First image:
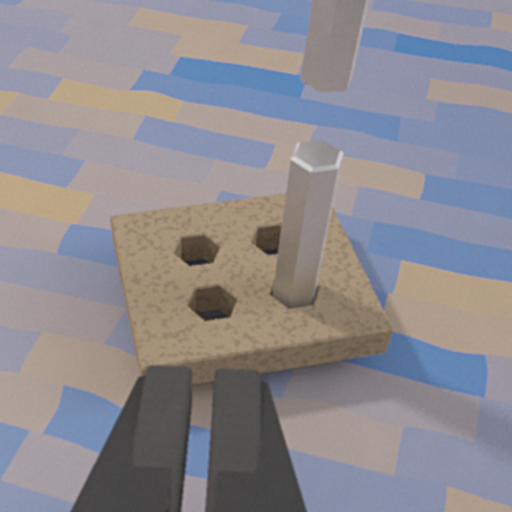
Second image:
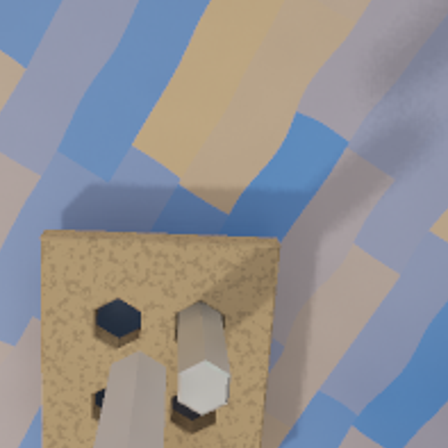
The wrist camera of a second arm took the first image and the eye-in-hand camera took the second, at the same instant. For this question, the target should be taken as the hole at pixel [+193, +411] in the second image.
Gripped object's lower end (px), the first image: [325, 80]
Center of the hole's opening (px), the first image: [213, 302]
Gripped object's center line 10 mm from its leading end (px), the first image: [337, 21]
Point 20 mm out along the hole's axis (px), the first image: [216, 223]
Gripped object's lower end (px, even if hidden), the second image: [138, 379]
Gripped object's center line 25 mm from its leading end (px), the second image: [130, 447]
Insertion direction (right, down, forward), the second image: [0.06, -0.40, 0.91]
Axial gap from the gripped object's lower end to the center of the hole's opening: 38.9 mm
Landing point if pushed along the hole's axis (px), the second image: [146, 306]
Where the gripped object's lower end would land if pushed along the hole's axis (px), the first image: [297, 253]

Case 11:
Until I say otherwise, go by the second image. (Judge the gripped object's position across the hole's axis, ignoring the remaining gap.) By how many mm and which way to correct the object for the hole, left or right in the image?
9.2 mm right

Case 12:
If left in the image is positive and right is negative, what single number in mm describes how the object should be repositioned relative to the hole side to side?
-9.2 mm

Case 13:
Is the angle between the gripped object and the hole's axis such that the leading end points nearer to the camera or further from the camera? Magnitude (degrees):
Further, 1 degree

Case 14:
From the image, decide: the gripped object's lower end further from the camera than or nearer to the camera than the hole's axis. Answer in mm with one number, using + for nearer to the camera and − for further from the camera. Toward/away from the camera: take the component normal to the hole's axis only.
20.3

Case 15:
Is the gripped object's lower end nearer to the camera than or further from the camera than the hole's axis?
Nearer
